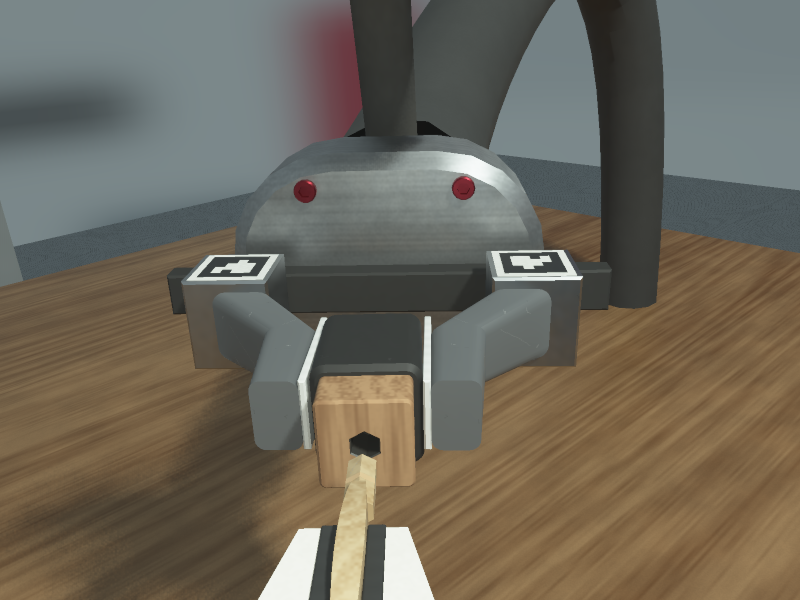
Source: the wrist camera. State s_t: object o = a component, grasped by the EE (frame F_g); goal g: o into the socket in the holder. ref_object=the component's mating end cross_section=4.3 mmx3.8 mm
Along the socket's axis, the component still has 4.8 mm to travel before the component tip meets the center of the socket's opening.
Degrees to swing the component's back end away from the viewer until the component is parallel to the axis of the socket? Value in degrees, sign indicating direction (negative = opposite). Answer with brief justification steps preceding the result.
If it were straight, the component would be seen about 36° from end-on
It's seen about 36° from end-on
Its back end leans 36 - 36 = 0°
So: 0
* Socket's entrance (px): x=365, y=446
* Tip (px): x=362, y=466
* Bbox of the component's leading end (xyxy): [348, 454, 377, 479]
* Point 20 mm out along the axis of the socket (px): x=354, y=547
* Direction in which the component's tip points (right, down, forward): [0.01, -0.38, 0.92]
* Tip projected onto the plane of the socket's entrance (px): x=365, y=446
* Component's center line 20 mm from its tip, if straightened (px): x=351, y=578
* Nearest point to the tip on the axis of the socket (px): x=362, y=466
